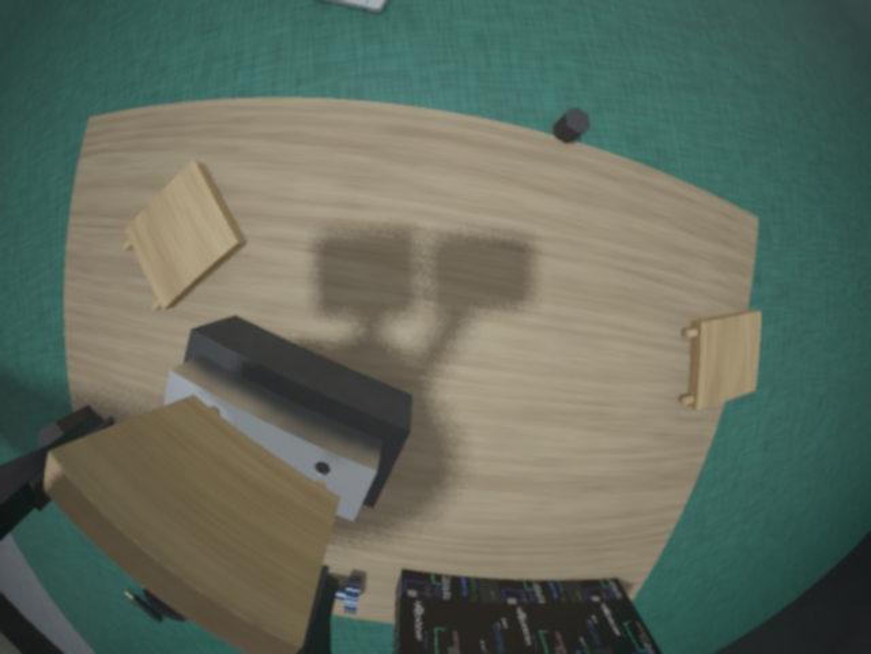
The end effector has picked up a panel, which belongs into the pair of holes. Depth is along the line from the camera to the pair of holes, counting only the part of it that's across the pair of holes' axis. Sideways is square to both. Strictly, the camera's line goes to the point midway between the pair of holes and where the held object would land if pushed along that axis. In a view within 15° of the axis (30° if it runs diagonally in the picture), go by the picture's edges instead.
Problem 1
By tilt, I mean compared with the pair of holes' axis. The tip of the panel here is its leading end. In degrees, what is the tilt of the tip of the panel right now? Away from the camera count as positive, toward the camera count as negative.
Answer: +9°

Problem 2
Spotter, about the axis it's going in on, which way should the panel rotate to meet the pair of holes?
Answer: Counterclockwise

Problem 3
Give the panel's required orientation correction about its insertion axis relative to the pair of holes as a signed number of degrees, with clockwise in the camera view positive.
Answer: -10°

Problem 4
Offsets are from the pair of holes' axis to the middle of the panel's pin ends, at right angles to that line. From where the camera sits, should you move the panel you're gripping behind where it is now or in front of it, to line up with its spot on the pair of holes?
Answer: Behind

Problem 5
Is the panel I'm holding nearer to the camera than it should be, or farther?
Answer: It's nearer than it should be.

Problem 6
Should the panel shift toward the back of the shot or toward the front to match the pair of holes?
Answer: Toward the back
